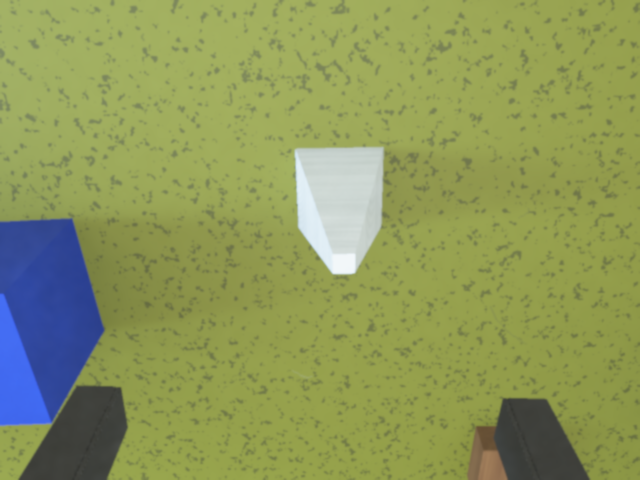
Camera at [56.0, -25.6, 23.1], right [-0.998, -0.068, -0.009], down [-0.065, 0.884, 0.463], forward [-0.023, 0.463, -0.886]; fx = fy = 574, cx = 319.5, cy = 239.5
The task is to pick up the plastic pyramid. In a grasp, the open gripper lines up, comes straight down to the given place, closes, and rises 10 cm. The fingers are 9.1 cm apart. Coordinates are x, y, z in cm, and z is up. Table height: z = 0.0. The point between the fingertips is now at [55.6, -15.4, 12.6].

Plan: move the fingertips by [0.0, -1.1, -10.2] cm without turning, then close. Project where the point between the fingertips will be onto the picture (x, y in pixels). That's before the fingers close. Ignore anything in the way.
[319, 201]

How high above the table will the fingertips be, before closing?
2.4 cm

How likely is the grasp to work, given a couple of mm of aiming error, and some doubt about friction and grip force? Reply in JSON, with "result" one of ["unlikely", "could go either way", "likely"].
{"result": "likely"}
